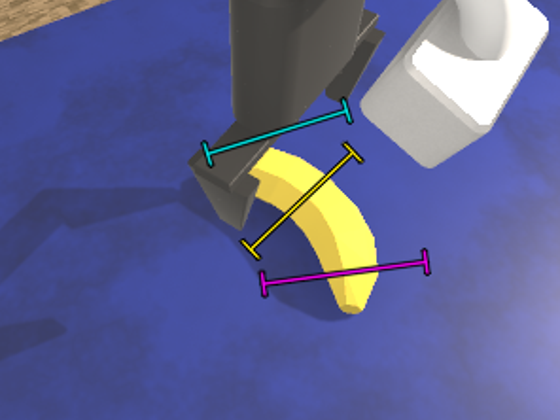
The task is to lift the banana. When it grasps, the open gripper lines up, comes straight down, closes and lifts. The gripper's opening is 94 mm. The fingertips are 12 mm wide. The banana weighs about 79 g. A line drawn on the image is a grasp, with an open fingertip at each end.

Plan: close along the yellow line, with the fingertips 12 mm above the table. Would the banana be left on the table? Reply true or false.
false
